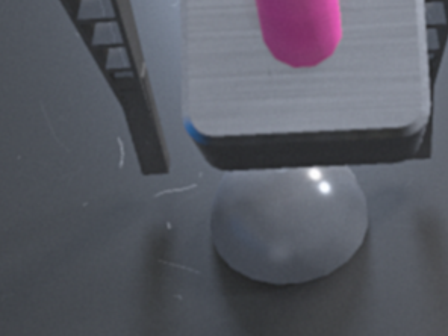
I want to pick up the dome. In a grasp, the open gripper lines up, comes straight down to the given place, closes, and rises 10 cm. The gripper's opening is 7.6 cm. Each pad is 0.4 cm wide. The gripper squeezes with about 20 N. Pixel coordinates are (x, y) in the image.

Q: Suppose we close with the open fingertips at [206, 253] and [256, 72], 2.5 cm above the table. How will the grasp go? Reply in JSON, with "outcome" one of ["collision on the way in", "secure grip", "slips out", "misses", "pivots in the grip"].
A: {"outcome": "misses"}
